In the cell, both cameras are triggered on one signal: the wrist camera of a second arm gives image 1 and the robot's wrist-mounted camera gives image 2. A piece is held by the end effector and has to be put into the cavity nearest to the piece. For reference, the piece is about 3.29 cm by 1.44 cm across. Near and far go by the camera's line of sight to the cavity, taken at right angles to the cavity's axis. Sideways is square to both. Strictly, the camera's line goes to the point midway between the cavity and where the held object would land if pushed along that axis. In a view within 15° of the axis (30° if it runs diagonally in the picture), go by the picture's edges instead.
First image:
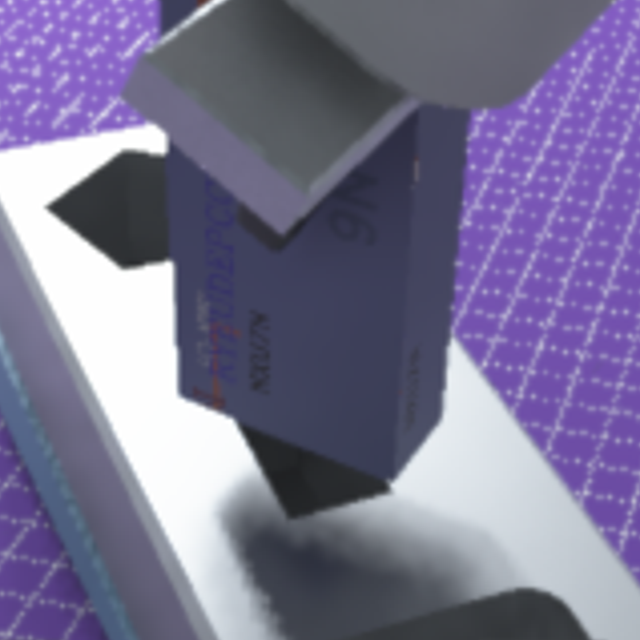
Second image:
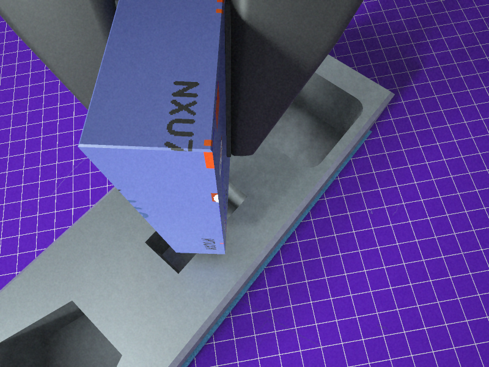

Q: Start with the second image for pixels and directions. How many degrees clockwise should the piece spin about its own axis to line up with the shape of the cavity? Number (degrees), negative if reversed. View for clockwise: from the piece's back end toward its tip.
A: +38

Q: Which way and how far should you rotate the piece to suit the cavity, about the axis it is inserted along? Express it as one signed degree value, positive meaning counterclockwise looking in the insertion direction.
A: -38°

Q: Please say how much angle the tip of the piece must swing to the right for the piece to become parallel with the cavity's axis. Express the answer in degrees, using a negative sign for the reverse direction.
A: +1

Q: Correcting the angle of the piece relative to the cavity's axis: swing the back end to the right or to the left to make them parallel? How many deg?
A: left, 1°

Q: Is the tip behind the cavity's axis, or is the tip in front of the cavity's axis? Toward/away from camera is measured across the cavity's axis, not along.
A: behind

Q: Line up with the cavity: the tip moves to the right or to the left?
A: left

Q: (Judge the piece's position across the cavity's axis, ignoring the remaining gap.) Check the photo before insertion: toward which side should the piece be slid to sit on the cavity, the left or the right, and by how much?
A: The left, 4 mm
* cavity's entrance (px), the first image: [295, 428]
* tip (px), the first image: [309, 409]
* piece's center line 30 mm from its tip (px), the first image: [313, 226]
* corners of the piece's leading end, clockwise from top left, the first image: [232, 340], [443, 420], [393, 484], [176, 399]
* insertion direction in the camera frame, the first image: [-0.07, 0.75, 0.66]
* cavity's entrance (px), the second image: [197, 218]
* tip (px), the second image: [205, 201]
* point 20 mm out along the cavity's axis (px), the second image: [188, 198]
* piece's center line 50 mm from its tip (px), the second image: [180, 99]
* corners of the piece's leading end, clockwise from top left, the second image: [187, 154], [230, 156], [225, 254], [176, 252]
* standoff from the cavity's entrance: 7 mm
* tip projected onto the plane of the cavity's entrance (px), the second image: [207, 208]
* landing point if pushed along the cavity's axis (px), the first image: [308, 449]
